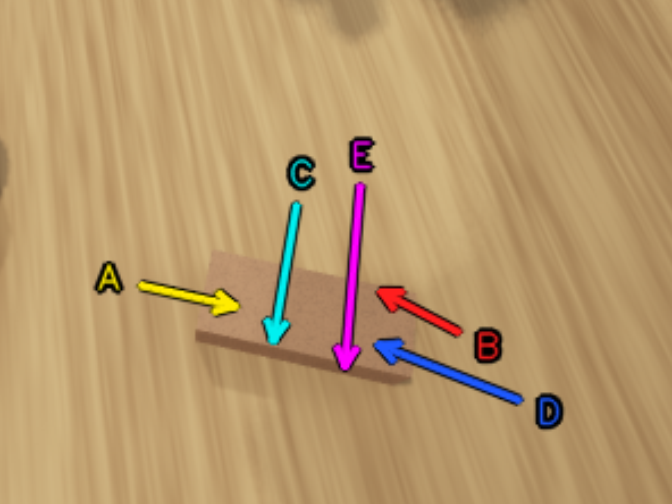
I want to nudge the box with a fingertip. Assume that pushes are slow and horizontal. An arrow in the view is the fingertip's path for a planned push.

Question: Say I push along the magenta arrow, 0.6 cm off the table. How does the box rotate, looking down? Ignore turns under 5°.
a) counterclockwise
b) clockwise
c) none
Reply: b
